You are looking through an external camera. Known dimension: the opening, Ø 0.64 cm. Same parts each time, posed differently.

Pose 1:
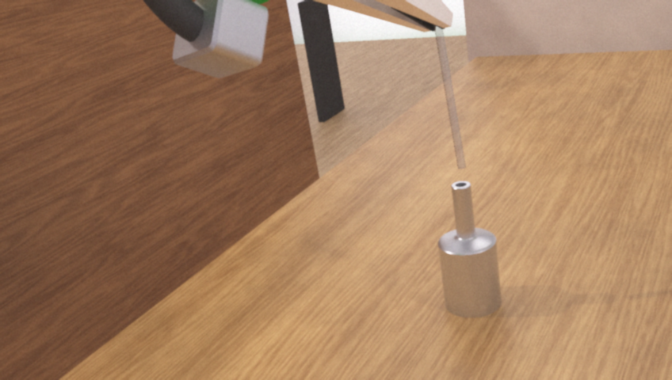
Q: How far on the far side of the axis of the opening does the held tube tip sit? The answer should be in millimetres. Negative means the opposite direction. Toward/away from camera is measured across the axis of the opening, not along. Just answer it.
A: -0.1
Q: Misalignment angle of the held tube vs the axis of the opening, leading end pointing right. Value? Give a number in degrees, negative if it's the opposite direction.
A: 4
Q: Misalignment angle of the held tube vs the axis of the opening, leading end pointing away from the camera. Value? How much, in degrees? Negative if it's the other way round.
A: -12
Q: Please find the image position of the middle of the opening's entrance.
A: (460,184)

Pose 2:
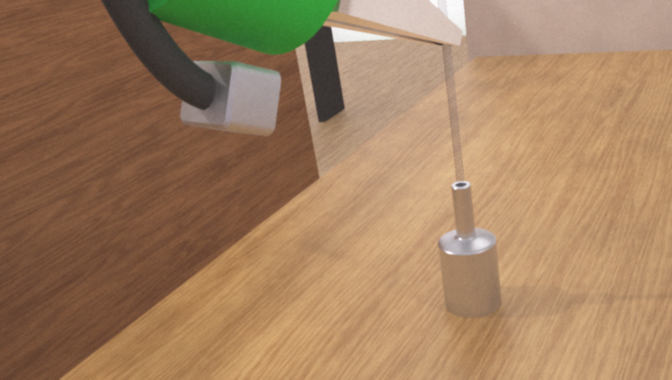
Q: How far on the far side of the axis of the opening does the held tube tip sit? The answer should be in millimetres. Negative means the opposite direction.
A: 0.0
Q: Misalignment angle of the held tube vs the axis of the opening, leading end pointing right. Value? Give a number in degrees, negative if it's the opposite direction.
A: 0
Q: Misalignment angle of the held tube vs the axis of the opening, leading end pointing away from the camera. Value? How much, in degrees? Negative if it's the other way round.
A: 0
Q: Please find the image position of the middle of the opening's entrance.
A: (460,184)

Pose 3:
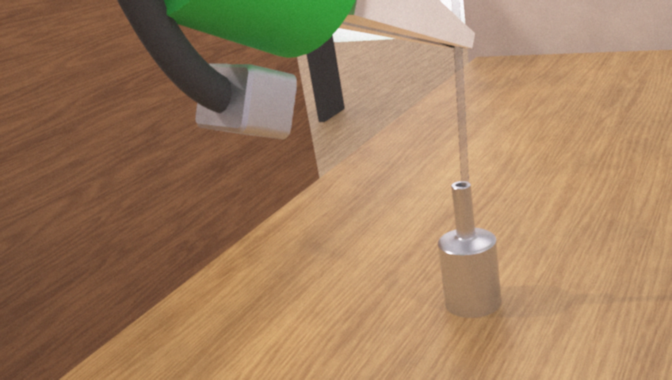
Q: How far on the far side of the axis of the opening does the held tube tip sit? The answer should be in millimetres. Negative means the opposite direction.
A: -2.1
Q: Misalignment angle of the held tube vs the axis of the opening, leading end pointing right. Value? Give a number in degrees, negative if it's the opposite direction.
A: -3
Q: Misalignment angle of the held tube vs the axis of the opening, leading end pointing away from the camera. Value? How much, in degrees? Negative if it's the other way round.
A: -2
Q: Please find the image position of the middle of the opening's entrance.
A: (460,184)

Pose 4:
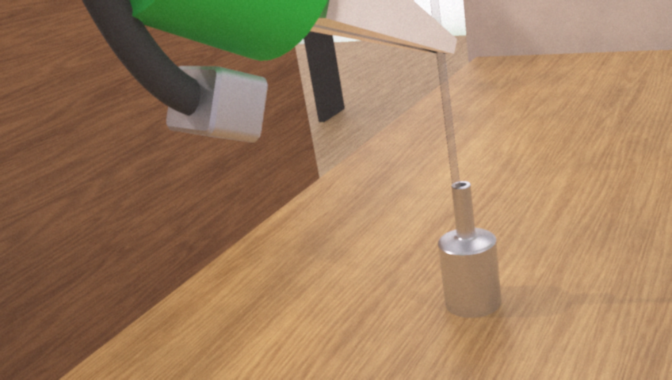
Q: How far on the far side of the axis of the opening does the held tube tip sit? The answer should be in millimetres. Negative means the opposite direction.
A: -2.7
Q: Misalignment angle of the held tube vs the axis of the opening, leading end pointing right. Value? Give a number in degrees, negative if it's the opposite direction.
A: 1
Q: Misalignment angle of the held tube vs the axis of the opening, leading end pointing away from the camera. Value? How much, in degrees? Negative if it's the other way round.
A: 2
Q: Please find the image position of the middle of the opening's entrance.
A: (460,184)

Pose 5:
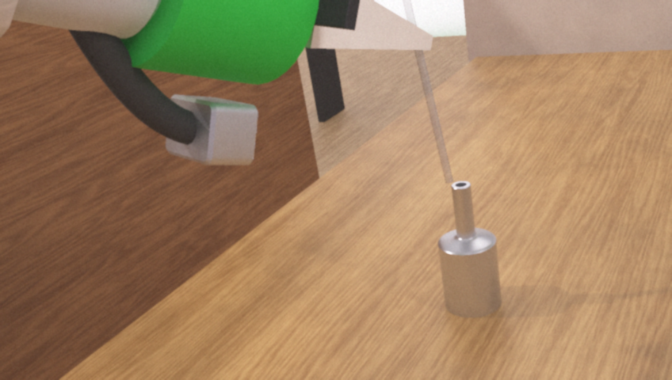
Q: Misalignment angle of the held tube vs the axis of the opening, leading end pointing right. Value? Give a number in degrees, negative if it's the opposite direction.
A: 7
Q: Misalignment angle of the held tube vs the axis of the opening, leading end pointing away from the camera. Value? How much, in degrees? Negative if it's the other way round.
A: -12
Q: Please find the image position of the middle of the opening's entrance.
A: (460,184)

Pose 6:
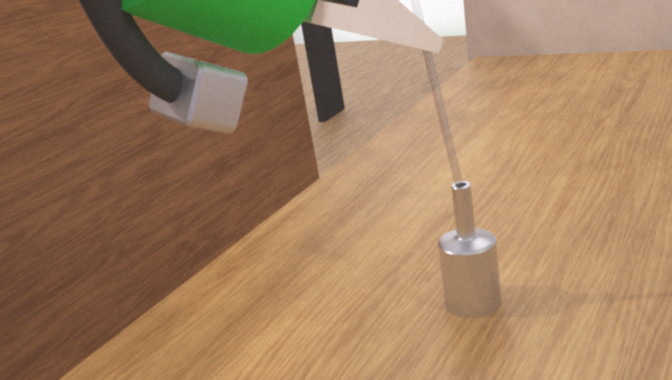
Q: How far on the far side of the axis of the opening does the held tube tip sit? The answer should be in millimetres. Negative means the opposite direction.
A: -0.5
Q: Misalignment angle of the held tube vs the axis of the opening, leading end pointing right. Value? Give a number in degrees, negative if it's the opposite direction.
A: 7
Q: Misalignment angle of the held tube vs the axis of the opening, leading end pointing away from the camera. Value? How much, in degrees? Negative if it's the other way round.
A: -4
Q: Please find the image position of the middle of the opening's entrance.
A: (460,184)

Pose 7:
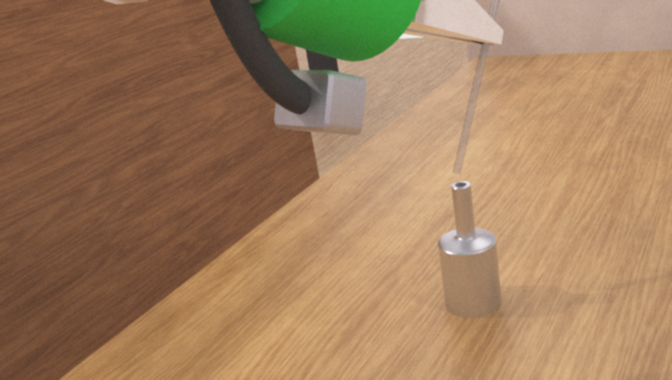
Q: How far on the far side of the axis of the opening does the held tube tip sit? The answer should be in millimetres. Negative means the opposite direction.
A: 9.3
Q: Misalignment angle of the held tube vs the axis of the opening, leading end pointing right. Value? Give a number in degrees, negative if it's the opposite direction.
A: -18
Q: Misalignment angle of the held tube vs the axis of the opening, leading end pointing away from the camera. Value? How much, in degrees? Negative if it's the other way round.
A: -23
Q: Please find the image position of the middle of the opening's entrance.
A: (460,184)

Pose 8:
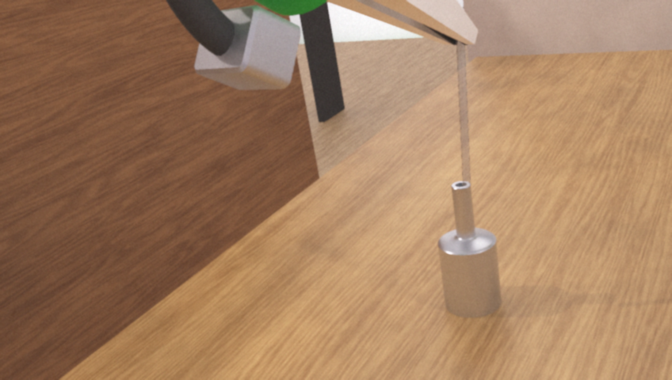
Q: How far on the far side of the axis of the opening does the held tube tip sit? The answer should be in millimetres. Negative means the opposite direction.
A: -7.4
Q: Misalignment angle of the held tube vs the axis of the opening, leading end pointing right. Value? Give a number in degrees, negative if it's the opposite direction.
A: -3
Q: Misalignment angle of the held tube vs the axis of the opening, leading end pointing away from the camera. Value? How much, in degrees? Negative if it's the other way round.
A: -7
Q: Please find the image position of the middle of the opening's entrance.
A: (460,184)
